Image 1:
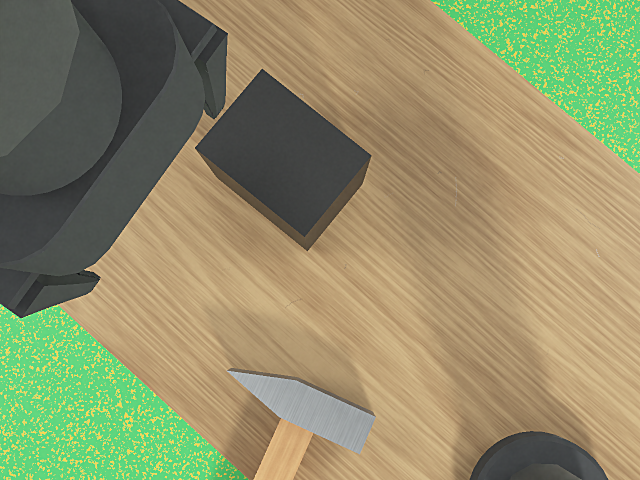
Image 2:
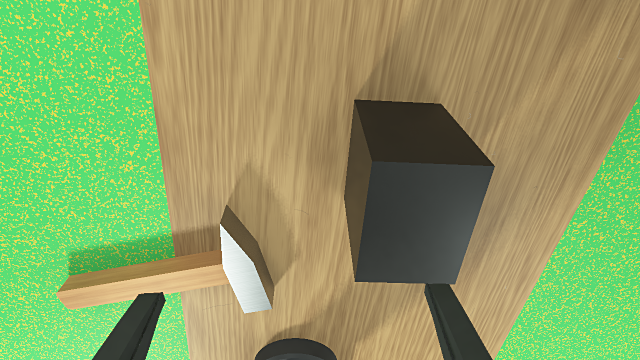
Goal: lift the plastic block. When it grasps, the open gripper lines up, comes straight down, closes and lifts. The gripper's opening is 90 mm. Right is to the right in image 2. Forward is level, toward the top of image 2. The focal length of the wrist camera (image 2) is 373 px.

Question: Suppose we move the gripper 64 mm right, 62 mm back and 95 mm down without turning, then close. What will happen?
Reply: It's held firmly, and lifts cleanly.

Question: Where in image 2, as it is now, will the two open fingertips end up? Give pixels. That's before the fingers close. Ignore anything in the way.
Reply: (333, 246) and (470, 242)

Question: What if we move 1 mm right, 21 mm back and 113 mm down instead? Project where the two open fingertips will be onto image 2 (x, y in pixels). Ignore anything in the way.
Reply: (233, 178) and (375, 174)

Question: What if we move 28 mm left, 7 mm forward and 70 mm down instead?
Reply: (153, 175) and (335, 169)
